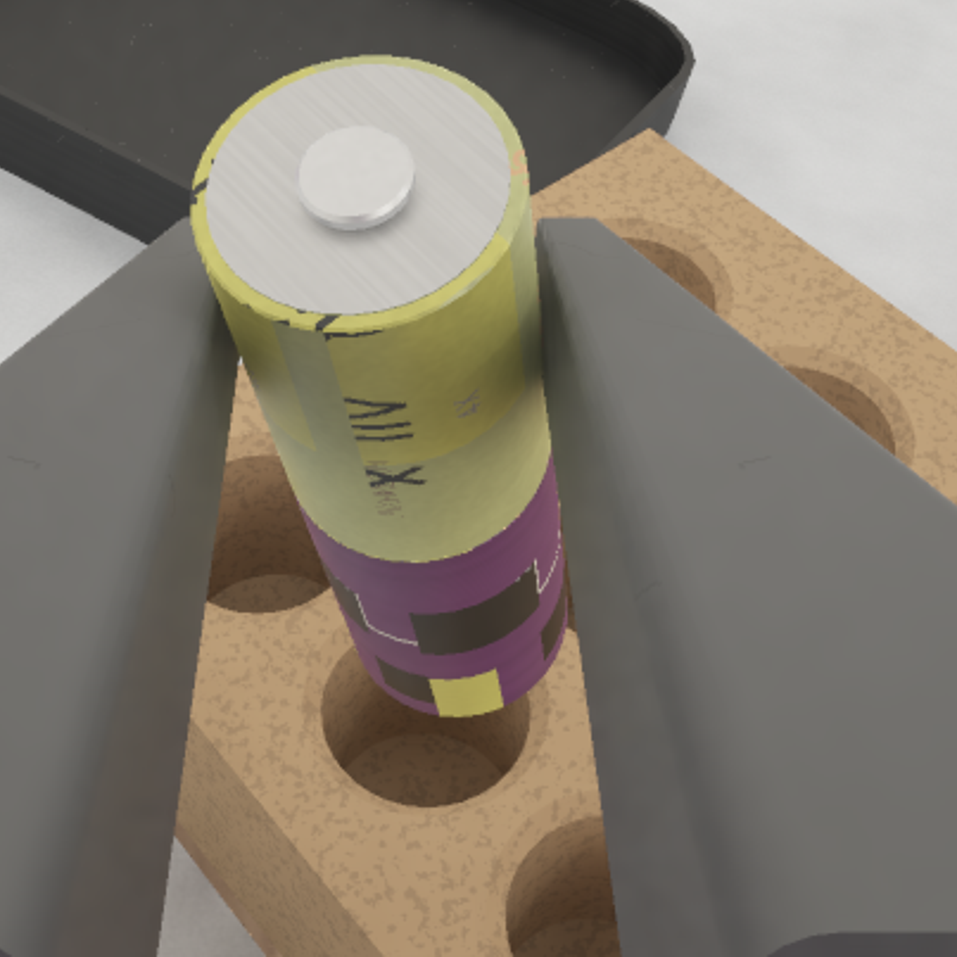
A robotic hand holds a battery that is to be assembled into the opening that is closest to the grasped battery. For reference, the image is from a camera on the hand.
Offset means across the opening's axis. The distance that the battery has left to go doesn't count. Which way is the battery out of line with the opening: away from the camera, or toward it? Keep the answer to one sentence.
It is out of line toward the camera.
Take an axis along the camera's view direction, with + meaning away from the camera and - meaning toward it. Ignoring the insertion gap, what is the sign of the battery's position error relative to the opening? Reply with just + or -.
-
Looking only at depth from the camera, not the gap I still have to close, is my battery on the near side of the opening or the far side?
It's on the near side.
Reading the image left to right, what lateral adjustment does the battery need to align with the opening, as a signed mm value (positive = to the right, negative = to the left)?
-3 mm
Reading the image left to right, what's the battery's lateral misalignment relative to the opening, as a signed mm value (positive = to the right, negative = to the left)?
+3 mm
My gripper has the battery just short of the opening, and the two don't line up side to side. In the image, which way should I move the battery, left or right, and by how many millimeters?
Left, 3 mm
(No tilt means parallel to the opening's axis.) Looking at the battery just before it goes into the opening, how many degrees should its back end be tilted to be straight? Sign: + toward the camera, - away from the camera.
-11°
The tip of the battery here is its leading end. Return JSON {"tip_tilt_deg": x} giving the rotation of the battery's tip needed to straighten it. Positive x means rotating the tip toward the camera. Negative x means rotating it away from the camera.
{"tip_tilt_deg": 11}
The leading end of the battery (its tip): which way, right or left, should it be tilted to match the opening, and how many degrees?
Left, 6°
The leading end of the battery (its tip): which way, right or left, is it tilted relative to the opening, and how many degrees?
Right, 6°
